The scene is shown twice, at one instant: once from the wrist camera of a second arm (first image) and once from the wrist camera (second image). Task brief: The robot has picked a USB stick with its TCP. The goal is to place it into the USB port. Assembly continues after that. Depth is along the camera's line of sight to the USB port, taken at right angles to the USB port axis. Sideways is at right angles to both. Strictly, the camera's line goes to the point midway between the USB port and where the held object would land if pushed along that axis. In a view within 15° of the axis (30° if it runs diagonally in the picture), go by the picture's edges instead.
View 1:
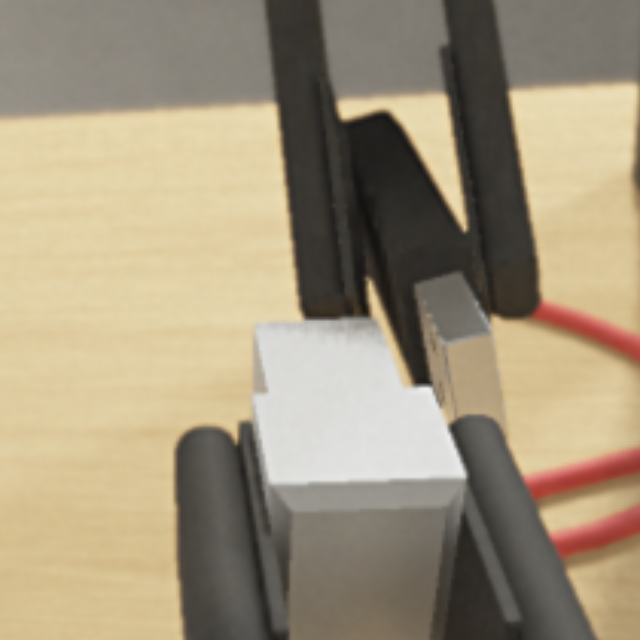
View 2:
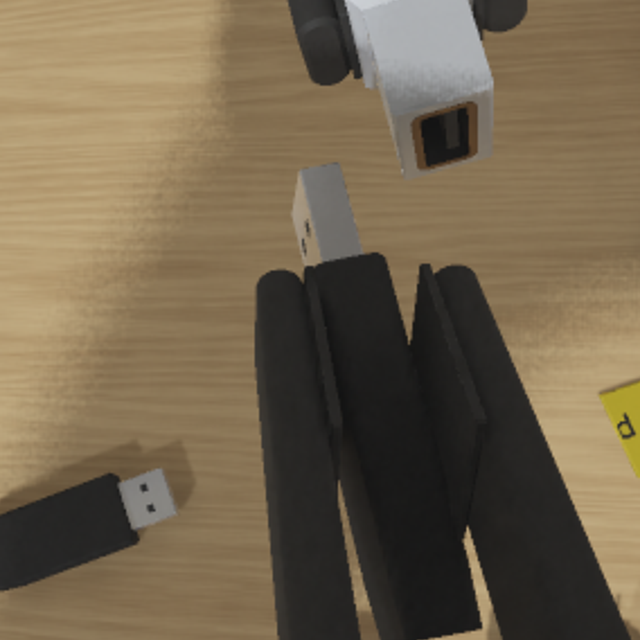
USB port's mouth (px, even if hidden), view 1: [309, 407]
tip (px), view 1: [477, 394]
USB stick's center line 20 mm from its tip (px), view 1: [428, 292]
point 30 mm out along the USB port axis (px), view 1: [272, 259]
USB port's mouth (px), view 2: [445, 138]
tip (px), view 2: [314, 188]
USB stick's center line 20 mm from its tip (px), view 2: [356, 354]
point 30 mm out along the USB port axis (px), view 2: [521, 399]
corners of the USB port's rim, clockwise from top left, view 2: [419, 119], [467, 105], [469, 154], [426, 166]
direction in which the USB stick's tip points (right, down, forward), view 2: [-0.18, -0.93, 0.32]
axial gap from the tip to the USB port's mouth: 1 mm
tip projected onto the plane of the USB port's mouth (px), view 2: [311, 177]
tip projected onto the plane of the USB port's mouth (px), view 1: [480, 402]

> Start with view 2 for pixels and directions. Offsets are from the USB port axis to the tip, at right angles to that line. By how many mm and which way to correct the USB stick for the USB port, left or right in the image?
15 mm right

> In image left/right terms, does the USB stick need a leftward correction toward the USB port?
No

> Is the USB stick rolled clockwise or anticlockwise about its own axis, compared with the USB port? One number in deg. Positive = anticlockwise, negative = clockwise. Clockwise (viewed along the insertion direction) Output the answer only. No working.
-14

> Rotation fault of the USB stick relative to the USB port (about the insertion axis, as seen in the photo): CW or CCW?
CW

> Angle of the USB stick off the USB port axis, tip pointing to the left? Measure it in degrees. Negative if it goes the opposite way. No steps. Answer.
+1

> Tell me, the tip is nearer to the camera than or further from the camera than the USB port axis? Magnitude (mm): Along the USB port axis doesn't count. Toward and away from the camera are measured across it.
0 mm
